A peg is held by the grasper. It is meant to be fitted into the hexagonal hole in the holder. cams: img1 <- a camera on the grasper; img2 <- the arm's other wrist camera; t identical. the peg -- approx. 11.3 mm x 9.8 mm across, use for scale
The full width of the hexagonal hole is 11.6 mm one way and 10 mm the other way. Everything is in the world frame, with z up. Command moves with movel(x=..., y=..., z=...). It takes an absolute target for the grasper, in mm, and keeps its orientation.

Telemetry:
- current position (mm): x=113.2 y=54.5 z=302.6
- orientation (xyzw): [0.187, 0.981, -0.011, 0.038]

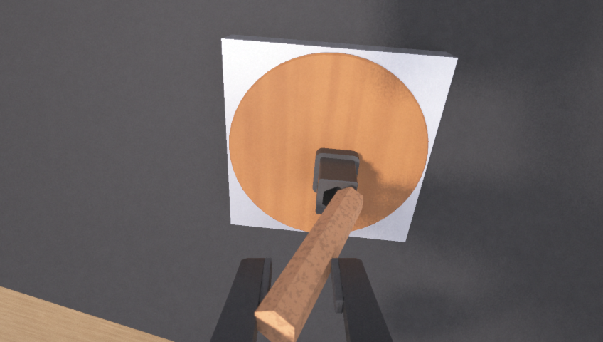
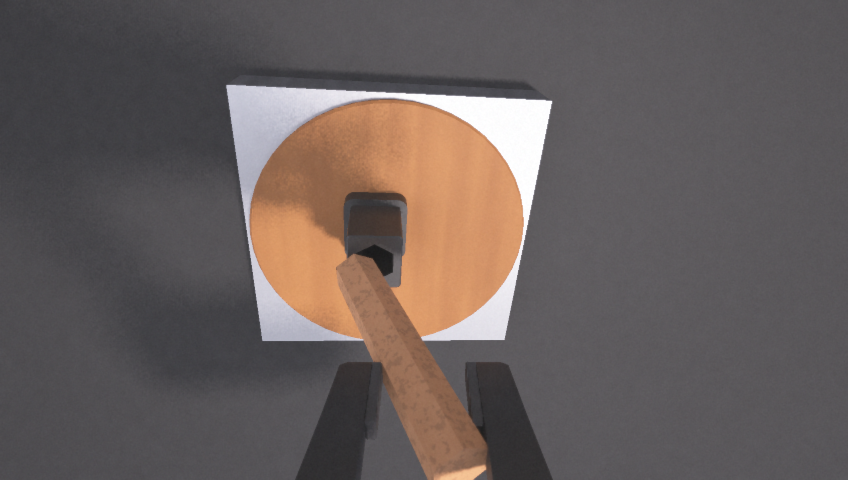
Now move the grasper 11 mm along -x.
movel(x=102.2, y=54.5, z=302.6)

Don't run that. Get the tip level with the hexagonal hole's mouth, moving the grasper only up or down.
movel(x=113.2, y=54.5, z=300.7)
